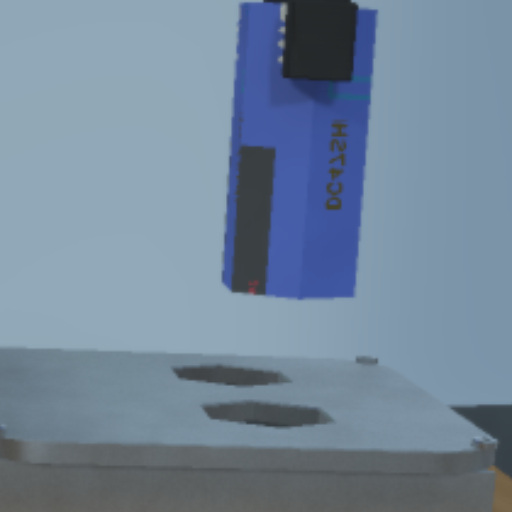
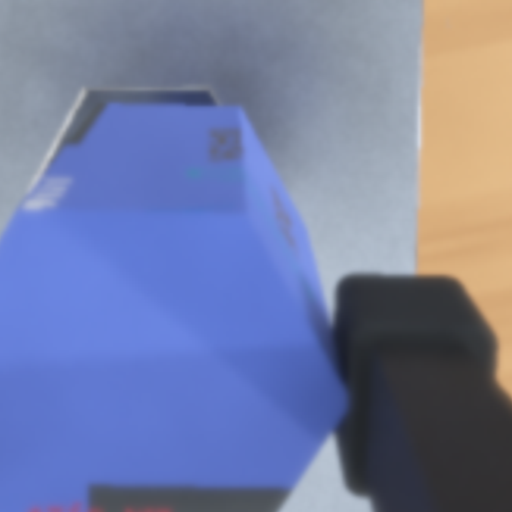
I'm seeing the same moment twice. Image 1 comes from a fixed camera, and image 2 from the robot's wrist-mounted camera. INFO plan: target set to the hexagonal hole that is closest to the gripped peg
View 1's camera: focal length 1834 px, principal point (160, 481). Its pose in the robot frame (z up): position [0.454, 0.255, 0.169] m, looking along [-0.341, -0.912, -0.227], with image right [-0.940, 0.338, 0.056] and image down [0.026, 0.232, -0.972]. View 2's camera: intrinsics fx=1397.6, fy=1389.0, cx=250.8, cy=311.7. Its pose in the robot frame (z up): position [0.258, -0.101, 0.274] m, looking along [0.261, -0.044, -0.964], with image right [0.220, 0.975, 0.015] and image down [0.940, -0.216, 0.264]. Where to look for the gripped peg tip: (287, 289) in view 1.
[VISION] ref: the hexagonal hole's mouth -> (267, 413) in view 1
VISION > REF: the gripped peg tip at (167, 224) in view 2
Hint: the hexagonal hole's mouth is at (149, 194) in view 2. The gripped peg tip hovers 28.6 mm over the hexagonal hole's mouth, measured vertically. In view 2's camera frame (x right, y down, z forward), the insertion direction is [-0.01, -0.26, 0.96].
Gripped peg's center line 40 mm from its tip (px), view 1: (300, 105)
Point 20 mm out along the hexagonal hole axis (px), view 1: (273, 325)
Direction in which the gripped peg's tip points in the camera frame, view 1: [-0.06, 0.97, 0.23]
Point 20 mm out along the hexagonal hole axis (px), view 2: (140, 225)
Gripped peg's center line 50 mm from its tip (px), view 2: (140, 354)
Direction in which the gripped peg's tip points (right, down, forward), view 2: [-0.01, -0.26, 0.96]
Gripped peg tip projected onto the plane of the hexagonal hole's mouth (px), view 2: (177, 181)
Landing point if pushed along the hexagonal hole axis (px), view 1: (278, 416)
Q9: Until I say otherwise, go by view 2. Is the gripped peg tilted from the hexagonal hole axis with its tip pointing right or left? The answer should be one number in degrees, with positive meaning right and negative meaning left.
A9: 0.0
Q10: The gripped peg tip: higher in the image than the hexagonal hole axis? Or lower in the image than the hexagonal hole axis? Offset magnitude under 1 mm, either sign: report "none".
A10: Higher
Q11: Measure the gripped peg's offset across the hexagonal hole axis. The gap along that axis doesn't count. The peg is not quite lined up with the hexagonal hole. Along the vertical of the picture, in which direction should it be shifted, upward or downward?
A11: Downward
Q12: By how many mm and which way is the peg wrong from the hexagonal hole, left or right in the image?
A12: 3.6 mm right
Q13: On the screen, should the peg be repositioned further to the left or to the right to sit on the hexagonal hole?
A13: It should be repositioned further to the left.
